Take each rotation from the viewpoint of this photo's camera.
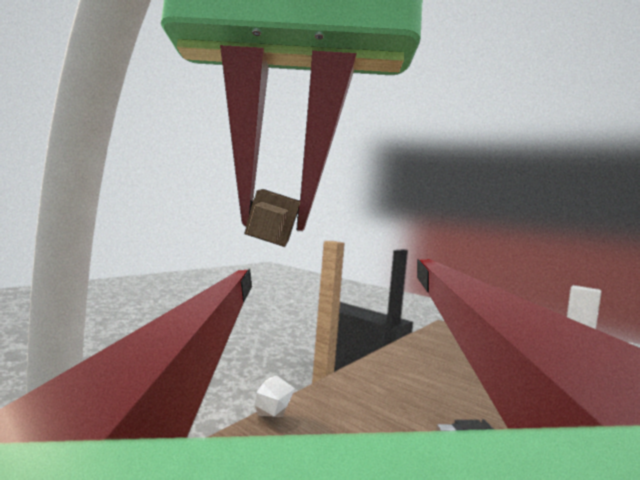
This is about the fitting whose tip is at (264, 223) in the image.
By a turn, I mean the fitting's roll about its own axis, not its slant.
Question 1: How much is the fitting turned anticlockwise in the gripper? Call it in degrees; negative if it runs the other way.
-13
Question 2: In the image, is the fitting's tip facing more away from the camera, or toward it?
Toward
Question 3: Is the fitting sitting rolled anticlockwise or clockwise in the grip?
Clockwise
